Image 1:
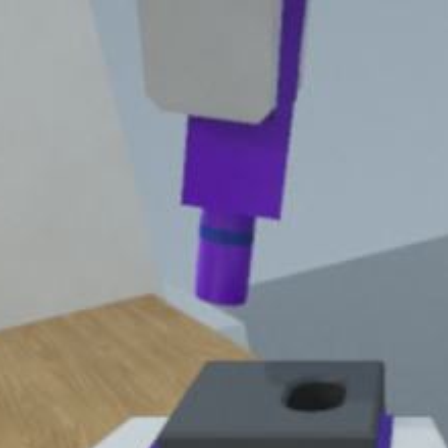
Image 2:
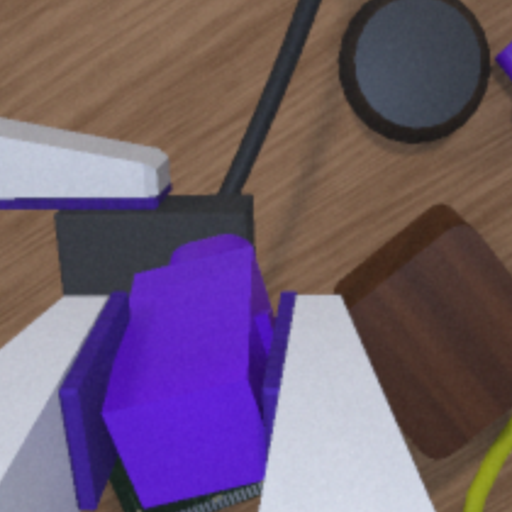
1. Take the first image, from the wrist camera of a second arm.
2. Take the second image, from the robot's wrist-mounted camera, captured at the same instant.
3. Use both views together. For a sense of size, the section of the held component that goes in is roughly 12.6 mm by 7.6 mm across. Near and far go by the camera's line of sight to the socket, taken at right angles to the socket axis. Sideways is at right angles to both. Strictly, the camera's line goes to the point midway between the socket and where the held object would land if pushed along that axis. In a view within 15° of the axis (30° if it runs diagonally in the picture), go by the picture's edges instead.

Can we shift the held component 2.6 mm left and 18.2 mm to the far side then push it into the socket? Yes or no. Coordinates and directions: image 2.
No. Swing the held component's tail end 7.9 degrees left and 8.2 degrees to the near side, pivoting on its tip. Twist it 13.0 degrees clockwise, as seen from its tail end. Then make that move, and slide it straight in.

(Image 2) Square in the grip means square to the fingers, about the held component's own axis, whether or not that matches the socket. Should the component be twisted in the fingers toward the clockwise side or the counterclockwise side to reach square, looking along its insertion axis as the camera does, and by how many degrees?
the clockwise side, 12.3 degrees

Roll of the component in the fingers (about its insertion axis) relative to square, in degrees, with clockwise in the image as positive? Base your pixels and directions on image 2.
-12.3°
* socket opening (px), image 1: [316, 392]
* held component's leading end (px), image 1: [220, 295]
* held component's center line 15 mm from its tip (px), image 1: [230, 191]
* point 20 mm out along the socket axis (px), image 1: [307, 252]
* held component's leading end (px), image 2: [213, 260]
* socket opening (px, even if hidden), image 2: [158, 334]
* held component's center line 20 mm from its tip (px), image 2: [206, 326]
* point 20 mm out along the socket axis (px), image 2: [135, 378]
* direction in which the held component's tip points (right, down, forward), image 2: [-0.11, -0.53, 0.84]
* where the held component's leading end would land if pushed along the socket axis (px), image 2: [221, 242]
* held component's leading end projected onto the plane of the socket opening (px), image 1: [228, 367]

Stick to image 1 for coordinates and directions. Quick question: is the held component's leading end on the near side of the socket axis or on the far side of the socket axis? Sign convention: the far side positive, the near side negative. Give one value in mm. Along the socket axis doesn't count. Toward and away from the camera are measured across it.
13.5

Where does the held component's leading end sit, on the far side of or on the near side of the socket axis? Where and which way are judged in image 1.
far side
